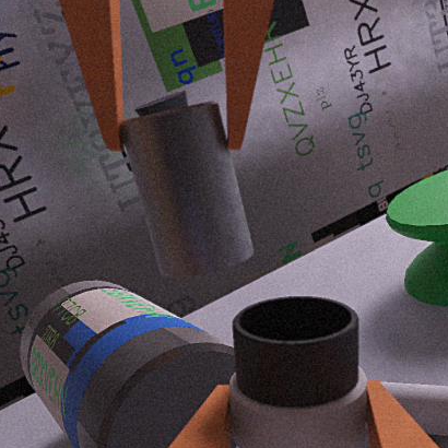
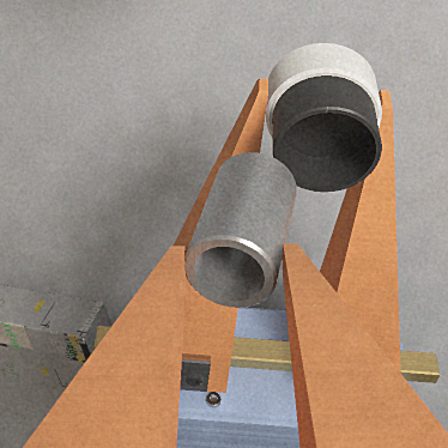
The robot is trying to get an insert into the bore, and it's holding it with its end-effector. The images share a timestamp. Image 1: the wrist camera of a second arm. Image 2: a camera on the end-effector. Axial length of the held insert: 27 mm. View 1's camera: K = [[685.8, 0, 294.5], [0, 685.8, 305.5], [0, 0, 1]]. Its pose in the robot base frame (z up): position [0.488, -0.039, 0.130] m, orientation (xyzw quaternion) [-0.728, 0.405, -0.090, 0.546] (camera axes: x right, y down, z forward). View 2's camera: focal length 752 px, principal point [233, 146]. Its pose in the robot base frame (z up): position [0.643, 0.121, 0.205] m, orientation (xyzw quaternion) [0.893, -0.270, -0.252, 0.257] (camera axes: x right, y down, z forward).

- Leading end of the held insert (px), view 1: [207, 262]
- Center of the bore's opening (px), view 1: [295, 317]
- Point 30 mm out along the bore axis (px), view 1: [288, 156]
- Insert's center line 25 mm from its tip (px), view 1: [171, 121]
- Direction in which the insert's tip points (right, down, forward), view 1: [0.21, 0.93, 0.30]
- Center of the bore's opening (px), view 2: [327, 152]
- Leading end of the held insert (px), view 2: [255, 186]
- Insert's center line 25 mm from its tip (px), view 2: [231, 267]
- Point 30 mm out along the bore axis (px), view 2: [336, 252]
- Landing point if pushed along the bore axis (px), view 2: [256, 150]
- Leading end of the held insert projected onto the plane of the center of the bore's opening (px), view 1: [213, 323]
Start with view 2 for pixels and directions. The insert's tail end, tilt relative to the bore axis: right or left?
Left
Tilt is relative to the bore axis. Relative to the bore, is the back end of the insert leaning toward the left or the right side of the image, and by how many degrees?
Toward the left side, 9 degrees
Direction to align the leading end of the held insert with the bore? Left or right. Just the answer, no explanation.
Right
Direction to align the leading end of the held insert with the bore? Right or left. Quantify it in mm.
Right, 15.3 mm
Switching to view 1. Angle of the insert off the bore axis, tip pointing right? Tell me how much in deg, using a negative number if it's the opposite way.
10
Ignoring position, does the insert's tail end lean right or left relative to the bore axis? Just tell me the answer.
Left
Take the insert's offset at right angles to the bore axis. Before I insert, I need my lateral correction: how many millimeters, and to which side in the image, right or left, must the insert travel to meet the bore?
15.4 mm, right
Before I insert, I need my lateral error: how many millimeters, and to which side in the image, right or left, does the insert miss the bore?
15.4 mm, left
